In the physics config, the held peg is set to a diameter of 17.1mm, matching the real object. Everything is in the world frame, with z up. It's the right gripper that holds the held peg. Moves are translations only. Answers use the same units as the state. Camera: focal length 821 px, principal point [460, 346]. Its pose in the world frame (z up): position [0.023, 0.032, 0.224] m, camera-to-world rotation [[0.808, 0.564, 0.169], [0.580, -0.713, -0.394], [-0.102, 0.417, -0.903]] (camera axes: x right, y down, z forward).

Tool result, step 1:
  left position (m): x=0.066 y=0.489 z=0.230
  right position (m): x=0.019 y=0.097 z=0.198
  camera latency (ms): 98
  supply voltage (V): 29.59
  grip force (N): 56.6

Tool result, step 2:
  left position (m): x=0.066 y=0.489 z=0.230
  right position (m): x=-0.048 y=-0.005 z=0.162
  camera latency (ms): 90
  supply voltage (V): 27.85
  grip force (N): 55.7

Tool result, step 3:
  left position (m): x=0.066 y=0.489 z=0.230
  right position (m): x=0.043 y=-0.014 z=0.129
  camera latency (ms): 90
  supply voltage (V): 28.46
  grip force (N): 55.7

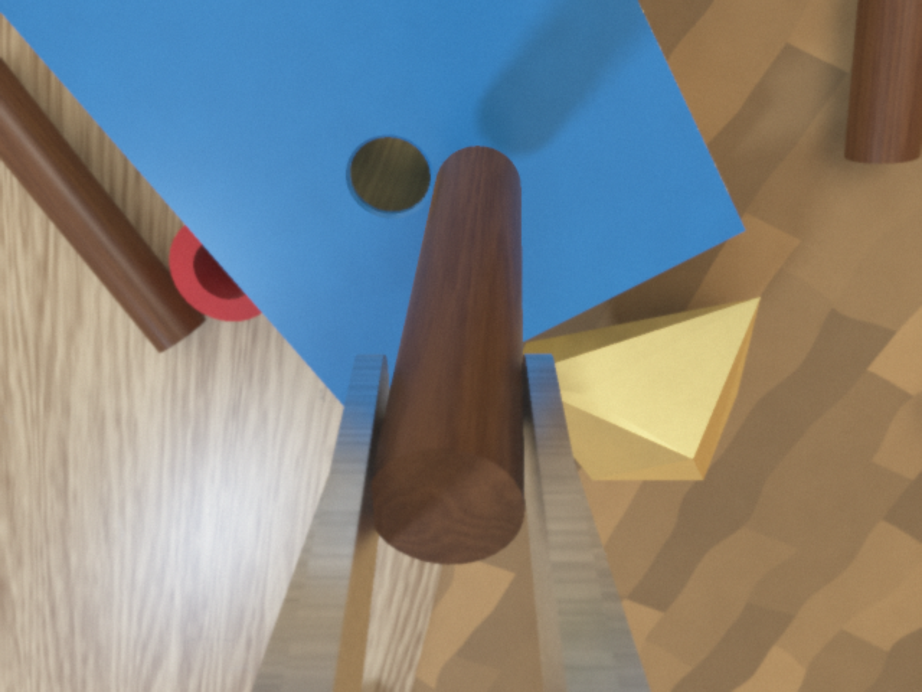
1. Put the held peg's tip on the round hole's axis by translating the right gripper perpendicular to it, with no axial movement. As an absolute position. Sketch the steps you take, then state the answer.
Now at x=0.043 y=-0.014 z=0.129
Move by x=-0.013 y=-0.014 z=0.001
x: 0.043 - 0.013 = 0.030
y: -0.014 - 0.014 = -0.028
z: 0.129 + 0.001 = 0.130
Answer: x=0.030 y=-0.028 z=0.130
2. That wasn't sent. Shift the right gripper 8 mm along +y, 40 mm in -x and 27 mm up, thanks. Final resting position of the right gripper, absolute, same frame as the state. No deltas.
x=0.003 y=-0.006 z=0.156
